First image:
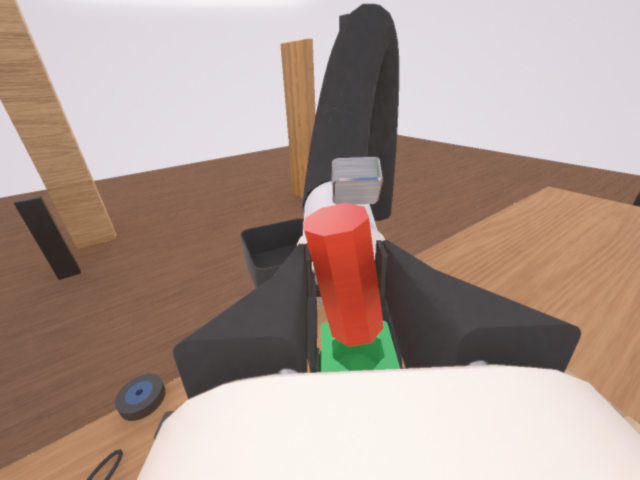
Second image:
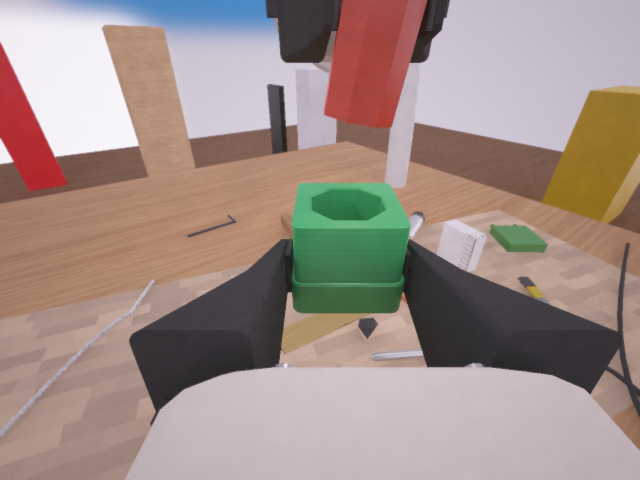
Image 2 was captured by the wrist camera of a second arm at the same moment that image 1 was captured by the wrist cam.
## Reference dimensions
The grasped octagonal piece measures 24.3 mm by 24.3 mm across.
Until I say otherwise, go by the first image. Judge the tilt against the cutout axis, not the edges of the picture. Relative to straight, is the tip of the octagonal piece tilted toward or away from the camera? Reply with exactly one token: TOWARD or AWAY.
AWAY

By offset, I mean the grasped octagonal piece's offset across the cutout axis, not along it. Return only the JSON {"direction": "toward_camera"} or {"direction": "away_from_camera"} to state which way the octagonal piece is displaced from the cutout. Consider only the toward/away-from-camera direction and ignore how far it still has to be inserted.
{"direction": "toward_camera"}

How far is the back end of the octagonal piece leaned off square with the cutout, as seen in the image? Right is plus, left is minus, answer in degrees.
-9°

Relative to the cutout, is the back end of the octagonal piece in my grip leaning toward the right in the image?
No

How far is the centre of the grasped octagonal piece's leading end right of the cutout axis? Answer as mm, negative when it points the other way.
-1

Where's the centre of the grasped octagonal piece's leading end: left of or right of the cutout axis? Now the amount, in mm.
left, 1 mm
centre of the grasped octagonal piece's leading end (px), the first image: (356, 324)
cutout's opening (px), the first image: (357, 347)
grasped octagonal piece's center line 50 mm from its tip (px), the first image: (338, 234)
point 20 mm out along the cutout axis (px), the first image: (358, 321)
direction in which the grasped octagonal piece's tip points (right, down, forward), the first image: [0.20, 0.85, 0.50]
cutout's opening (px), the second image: (347, 202)
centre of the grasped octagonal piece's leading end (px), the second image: (356, 118)
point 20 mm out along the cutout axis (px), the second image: (350, 150)
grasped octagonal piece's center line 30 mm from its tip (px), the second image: (378, 17)
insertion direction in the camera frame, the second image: [0.00, 0.84, 0.54]
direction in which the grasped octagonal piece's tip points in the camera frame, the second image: [-0.17, 0.84, 0.51]
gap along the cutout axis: 28 mm
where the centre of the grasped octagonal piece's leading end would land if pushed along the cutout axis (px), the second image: (352, 191)
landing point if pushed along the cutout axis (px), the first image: (354, 364)

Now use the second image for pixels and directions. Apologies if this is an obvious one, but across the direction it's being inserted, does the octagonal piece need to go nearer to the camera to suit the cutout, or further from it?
nearer

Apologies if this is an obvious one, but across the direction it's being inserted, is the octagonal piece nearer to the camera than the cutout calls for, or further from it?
further
